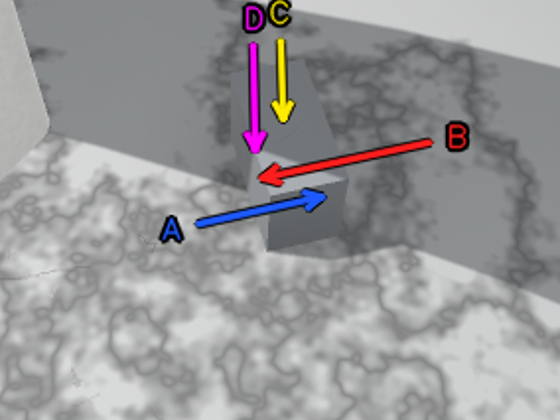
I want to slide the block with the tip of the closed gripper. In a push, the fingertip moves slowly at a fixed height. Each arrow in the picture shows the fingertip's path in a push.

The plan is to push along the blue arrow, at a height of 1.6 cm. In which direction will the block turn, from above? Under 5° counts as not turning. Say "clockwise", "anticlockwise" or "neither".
anticlockwise
